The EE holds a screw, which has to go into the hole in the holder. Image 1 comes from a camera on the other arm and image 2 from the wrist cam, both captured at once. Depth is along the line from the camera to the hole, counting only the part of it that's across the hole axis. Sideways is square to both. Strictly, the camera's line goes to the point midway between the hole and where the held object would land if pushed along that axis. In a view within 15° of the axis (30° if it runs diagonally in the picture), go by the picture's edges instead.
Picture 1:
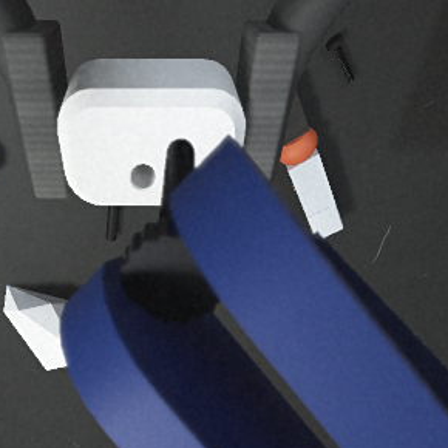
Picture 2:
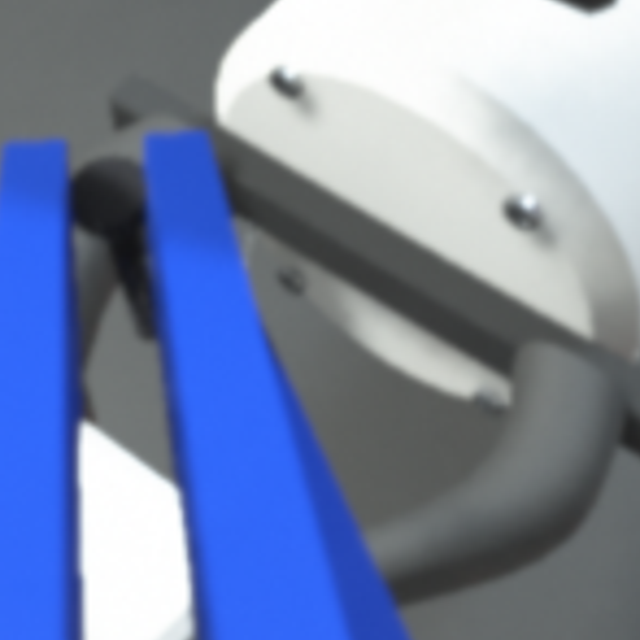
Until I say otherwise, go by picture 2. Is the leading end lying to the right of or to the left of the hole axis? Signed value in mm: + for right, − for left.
18
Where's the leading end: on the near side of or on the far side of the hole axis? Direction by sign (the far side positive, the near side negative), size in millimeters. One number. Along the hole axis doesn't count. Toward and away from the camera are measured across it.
3
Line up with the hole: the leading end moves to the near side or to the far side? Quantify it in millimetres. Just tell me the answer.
3 mm to the near side
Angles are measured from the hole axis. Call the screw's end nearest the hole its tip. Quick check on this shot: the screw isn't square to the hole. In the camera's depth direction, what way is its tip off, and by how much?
Toward the camera, 5°
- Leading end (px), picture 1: (180, 153)
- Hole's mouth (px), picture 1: (143, 177)
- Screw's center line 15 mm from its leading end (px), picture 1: (176, 232)
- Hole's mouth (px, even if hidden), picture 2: (53, 544)
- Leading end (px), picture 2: (150, 329)
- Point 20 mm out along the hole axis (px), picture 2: (9, 477)
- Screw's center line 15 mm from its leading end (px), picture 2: (121, 234)
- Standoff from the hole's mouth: 29 mm
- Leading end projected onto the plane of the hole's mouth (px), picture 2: (193, 449)
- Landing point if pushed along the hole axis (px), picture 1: (171, 57)
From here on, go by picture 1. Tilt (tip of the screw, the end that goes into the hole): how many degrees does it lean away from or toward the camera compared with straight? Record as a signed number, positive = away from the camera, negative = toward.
4°
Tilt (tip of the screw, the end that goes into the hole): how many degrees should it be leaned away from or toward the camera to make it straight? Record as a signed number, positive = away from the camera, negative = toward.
-4°
